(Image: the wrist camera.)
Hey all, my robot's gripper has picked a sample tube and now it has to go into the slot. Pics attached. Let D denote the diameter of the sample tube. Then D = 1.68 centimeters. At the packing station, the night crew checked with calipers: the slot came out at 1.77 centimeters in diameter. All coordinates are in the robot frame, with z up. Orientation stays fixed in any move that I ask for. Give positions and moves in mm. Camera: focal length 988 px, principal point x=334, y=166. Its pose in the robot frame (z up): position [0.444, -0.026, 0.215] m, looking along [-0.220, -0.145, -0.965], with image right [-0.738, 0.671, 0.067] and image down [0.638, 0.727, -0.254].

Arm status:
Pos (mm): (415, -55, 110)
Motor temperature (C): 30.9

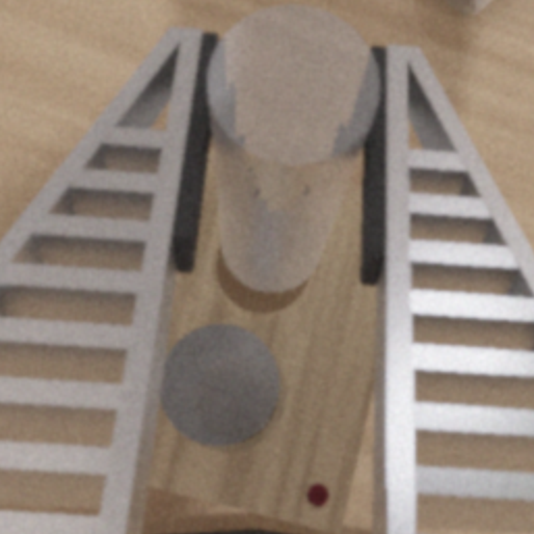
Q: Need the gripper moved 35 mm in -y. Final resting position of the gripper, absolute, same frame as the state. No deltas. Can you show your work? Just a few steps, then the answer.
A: Now at (415, -55, 110)
Move by (0, -35, 0)
x: 415 + 0 = 415
y: -55 - 35 = -90
z: 110 + 0 = 110
Answer: (415, -90, 110)
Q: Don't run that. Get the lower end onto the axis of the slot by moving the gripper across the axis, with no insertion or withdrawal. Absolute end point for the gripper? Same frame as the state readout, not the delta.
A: (417, -56, 110)
